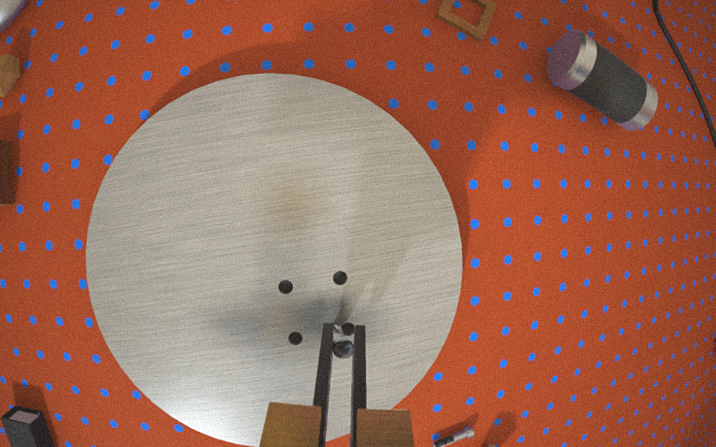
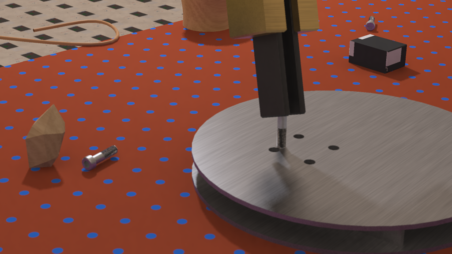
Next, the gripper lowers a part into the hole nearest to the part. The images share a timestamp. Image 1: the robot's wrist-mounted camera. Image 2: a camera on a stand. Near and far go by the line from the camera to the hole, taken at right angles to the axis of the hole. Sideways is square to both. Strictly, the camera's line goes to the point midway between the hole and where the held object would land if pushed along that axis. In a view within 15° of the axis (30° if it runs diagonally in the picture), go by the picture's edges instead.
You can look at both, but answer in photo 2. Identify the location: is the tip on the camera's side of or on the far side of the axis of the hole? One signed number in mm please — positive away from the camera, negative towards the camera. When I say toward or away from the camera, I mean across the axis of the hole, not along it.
+3.8
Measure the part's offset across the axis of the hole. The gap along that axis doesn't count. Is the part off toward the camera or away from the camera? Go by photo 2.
away from the camera
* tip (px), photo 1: (335,329)
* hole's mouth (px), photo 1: (348,329)
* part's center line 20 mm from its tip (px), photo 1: (342,346)
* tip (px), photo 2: (281,146)
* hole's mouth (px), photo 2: (274,149)
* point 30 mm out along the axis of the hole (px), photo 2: (276,96)
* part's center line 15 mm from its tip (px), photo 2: (282,120)
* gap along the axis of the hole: 0.2 mm
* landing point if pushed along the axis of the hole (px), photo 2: (281,146)
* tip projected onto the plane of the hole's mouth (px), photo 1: (335,329)
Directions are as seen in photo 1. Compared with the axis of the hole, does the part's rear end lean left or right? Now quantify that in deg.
right, 1°
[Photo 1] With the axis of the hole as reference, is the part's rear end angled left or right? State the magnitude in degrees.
right, 1°
